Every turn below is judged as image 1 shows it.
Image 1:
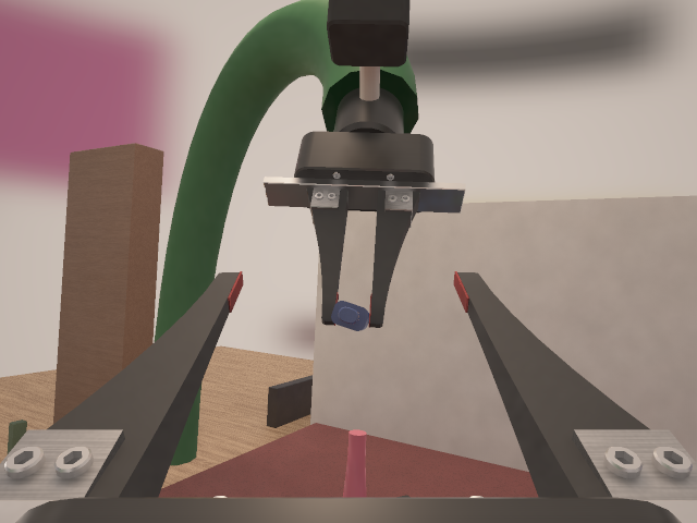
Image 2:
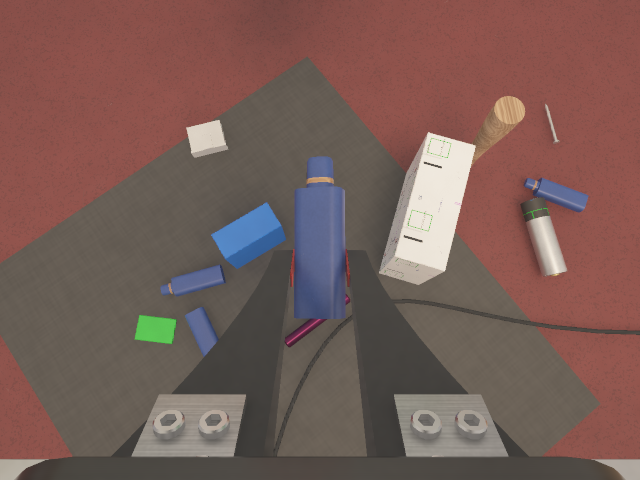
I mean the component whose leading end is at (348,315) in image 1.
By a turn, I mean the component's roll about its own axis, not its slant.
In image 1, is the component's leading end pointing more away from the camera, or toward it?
toward

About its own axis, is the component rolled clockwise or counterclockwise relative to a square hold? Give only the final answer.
clockwise
